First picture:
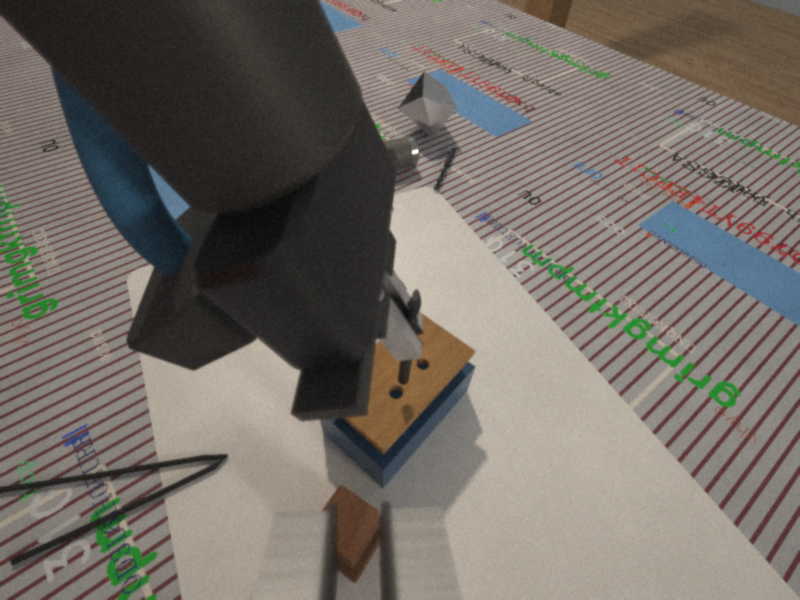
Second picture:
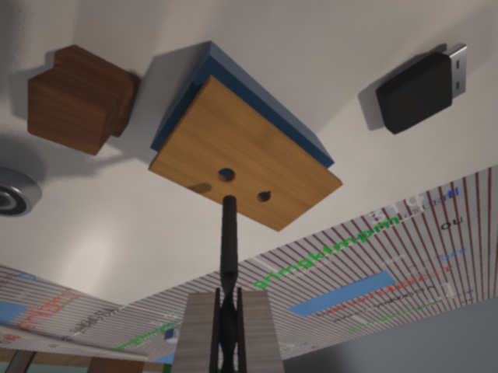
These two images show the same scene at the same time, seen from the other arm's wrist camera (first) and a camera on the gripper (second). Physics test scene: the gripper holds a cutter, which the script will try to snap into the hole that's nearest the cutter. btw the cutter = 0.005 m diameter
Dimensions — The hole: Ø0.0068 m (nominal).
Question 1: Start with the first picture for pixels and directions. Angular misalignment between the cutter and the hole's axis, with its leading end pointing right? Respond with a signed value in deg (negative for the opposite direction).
-1

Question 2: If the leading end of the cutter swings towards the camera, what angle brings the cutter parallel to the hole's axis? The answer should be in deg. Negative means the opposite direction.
3

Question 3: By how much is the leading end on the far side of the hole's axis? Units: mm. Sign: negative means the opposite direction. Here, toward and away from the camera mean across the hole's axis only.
0.9
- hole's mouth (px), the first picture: (395, 391)
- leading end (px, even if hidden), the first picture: (403, 380)
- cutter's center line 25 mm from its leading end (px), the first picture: (407, 352)
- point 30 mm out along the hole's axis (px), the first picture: (398, 357)
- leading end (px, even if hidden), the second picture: (229, 199)
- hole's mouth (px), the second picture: (226, 175)
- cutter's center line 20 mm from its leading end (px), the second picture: (229, 247)
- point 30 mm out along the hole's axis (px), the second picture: (229, 241)
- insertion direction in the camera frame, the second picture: [-0.11, -0.66, 0.74]
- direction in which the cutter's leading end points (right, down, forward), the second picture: [-0.06, -0.68, 0.73]
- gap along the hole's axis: 9.9 mm
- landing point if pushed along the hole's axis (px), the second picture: (228, 181)
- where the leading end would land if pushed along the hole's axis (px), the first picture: (402, 390)

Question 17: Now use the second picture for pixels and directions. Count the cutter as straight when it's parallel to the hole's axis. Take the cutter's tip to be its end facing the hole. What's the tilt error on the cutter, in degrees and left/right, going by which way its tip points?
3° right

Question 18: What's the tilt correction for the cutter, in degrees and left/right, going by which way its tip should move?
3° left
